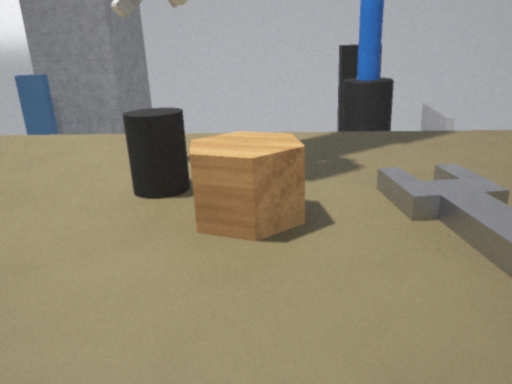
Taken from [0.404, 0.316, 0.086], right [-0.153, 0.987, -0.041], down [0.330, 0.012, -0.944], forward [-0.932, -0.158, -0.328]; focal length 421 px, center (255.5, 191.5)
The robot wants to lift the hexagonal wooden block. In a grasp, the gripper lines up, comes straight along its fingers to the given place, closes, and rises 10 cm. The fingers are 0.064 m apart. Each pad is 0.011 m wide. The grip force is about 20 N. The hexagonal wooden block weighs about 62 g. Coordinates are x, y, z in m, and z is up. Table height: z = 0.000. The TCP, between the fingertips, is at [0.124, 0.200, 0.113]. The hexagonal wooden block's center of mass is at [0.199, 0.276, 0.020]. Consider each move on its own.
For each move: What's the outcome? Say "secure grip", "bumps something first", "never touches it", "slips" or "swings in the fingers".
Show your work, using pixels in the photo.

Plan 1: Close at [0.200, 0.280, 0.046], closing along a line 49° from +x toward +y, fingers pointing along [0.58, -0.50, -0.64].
Open fingertips: [214, 124] and [298, 140]
Their height above the table: 0.046 m
Way in: clear.
Between the pads: nothing. They close 0.002 m to the side of it.
Answer: never touches it

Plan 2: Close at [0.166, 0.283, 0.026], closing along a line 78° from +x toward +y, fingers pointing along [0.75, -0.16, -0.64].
Open fingertips: [217, 151] and [320, 156]
Their height above the table: 0.026 m
Way in: clear.
Between the pads: nothing. They close 0.002 m short of it.
Answer: never touches it

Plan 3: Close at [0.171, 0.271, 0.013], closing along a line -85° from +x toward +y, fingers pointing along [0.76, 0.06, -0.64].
Open fingertips: [192, 178] and [300, 176]
Their height above the table: 0.013 m
Way in: a finger hits the cylinder at [177, 115].
Answer: bumps something first
